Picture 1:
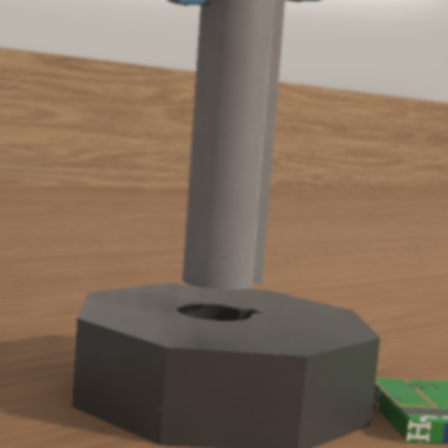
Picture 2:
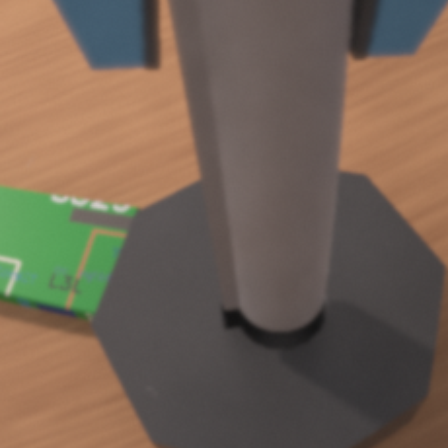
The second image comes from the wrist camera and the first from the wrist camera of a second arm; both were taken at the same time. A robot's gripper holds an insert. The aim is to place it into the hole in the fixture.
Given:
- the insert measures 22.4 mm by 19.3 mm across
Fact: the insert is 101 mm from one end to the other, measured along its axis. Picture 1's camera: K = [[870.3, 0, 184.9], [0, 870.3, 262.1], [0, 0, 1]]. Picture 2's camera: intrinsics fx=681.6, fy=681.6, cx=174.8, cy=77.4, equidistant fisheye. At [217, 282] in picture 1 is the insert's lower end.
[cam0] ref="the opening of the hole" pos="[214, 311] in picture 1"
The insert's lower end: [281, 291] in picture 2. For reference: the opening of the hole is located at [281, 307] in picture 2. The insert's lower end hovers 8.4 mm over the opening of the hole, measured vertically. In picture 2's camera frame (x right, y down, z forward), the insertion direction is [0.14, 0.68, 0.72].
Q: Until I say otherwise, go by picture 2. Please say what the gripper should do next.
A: It's lined up and straight, so slide it straight in.

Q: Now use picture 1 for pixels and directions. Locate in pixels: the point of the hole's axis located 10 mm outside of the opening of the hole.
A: [217, 276]

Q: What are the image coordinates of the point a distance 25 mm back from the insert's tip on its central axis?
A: [223, 191]

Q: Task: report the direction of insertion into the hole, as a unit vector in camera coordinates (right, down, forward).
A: [-0.07, 0.98, 0.16]

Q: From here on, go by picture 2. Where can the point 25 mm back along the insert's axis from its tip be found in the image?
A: [280, 234]

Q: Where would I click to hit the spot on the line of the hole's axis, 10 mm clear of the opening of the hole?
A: [281, 289]

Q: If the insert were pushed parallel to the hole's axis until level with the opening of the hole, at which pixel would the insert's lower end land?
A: [281, 306]

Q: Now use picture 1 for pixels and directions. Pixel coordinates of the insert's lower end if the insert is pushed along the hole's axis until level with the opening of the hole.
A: [214, 312]
